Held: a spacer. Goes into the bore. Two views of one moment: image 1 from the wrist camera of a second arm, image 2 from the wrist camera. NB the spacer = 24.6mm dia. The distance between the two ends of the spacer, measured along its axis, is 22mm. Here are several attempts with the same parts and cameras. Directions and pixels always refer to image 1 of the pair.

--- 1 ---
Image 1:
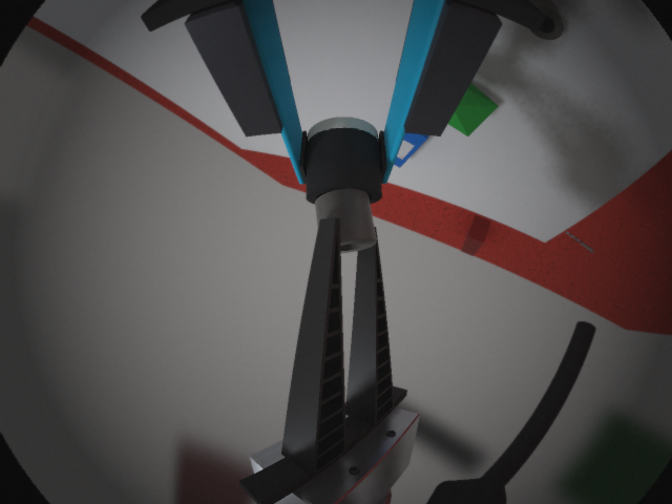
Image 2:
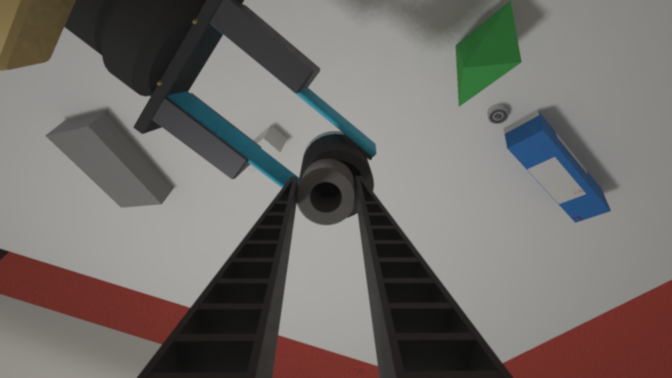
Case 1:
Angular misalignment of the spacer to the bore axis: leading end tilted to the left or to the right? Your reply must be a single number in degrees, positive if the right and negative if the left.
-6

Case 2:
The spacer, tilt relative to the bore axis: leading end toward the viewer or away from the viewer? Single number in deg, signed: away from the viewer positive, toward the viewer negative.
8
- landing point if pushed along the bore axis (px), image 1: (341, 195)
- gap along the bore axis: 2.3 mm

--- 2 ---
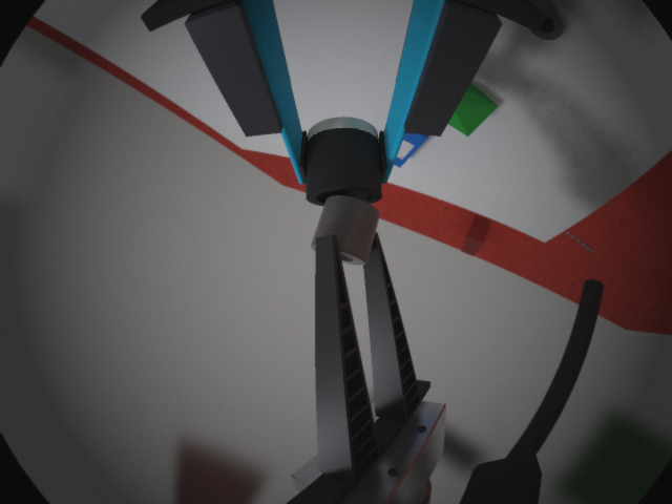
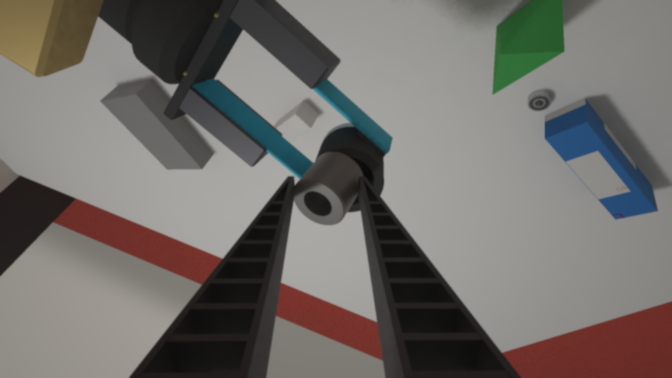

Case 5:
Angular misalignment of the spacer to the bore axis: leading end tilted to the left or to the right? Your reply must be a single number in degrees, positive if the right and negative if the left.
17

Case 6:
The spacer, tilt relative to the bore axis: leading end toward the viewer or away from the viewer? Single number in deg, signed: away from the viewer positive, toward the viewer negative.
10
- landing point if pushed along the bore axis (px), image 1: (352, 194)
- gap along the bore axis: 7.1 mm

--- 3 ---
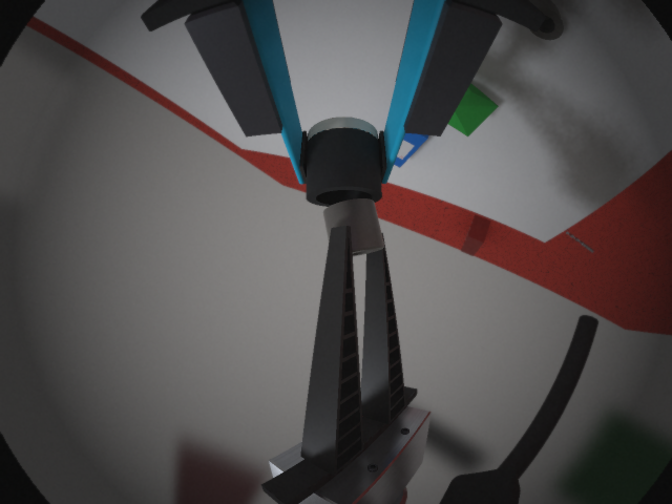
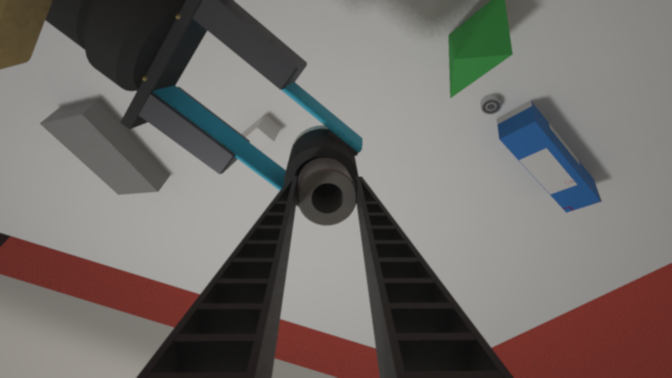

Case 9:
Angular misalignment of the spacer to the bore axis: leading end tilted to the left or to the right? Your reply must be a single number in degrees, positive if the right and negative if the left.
-10

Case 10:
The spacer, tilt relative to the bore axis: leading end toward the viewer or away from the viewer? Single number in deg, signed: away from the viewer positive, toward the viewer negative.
3
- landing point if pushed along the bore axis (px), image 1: (348, 198)
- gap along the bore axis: 4.7 mm

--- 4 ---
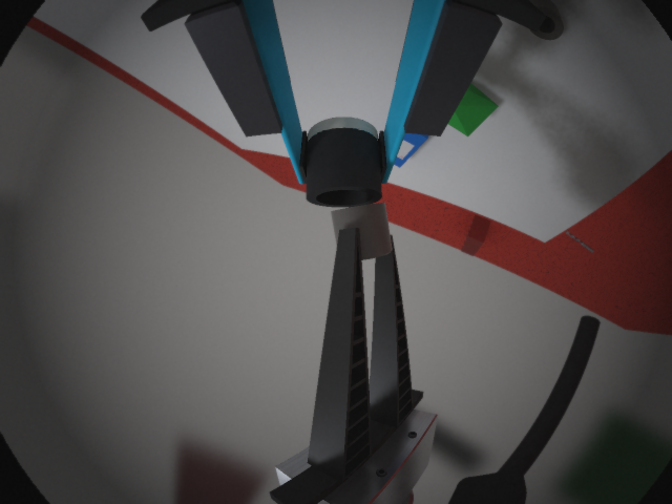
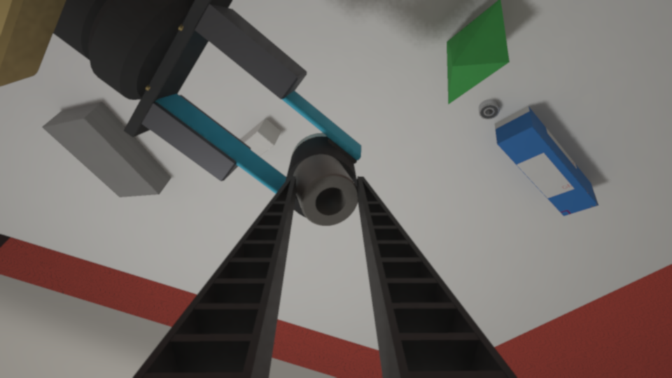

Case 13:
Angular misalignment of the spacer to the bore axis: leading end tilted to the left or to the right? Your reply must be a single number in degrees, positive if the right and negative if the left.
-8

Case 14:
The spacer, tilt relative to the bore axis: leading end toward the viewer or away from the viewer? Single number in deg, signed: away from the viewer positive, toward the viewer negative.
-12
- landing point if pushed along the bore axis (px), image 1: (357, 194)
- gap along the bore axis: 5.7 mm
